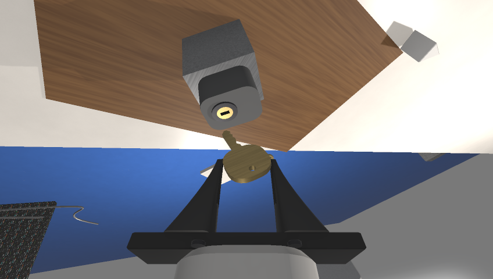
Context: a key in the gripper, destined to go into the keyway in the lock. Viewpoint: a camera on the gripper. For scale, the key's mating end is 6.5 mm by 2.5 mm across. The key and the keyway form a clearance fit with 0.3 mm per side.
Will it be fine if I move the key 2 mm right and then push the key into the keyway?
No. Tilt the key's tail end 15° left and 17° to the far side, pivoting on its tip. Twist it 12° counterclockwise, as seen from its tail end. Then make that move, and slide it straight in.
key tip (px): [225, 132]
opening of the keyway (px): [225, 113]
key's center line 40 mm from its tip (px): [249, 166]
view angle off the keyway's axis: 44°
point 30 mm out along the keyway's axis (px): [231, 143]
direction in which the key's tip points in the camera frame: [-0.42, -0.51, 0.75]
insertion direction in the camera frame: [-0.21, -0.78, 0.60]
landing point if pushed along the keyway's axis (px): [221, 113]
